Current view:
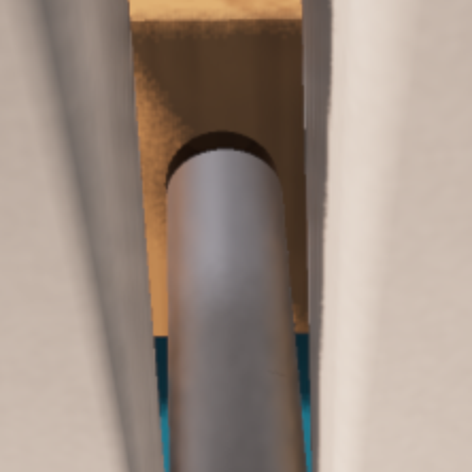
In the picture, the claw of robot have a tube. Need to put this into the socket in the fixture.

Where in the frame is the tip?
(224, 197)
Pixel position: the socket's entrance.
(222, 184)
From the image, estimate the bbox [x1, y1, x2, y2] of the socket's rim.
[165, 131, 278, 234]
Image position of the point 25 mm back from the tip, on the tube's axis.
(235, 420)
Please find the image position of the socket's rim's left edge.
(165, 186)
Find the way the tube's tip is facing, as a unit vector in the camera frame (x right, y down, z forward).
[-0.06, -0.78, 0.62]
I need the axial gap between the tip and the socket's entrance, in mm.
10.5 mm
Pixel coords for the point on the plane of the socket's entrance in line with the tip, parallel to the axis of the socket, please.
(222, 141)
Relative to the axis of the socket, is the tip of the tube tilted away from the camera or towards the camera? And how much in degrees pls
towards, 11 deg
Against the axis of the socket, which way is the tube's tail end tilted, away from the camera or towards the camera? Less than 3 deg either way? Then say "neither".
away
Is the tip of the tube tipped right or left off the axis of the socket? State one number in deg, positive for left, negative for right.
0
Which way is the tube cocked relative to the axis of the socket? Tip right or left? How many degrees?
0 deg
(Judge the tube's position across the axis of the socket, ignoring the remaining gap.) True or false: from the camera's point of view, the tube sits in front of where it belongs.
True
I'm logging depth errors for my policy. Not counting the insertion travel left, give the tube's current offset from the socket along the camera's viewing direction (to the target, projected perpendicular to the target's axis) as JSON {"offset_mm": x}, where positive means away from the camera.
{"offset_mm": -4.2}
